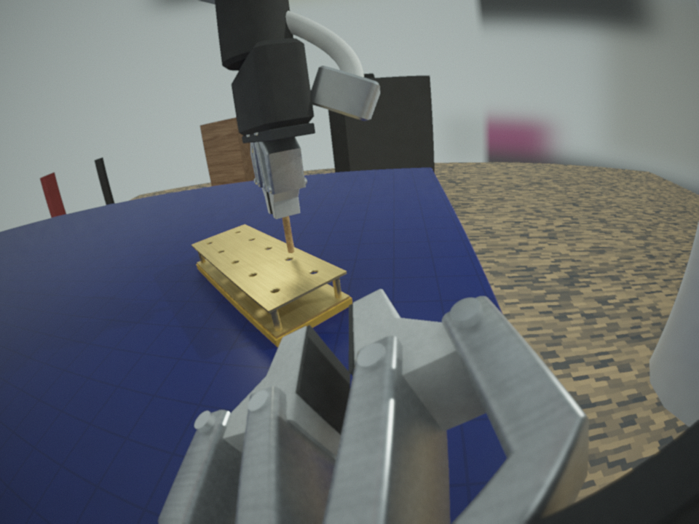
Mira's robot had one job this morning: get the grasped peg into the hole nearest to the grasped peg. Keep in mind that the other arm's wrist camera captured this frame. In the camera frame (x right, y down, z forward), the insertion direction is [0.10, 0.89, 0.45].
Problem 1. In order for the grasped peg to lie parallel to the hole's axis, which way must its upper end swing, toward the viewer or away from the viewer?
Away
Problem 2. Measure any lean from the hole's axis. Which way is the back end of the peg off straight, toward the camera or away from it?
Toward the camera, by 9°.
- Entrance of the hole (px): [288, 258]
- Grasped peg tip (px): [291, 251]
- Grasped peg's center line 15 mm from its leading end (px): [288, 234]
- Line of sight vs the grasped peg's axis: 57°
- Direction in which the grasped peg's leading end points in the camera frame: [0.04, 0.81, 0.58]
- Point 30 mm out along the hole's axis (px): [281, 221]
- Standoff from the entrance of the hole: 5.2 mm
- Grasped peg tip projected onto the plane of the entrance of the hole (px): [292, 257]
